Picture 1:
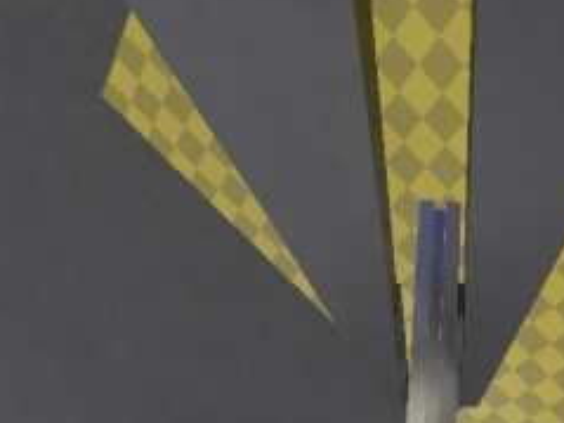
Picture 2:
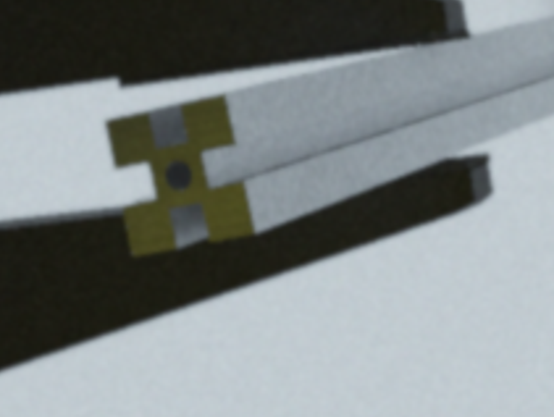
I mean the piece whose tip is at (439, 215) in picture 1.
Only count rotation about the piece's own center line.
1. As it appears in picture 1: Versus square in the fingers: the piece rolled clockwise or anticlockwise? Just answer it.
clockwise
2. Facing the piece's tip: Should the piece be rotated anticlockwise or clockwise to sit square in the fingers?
clockwise
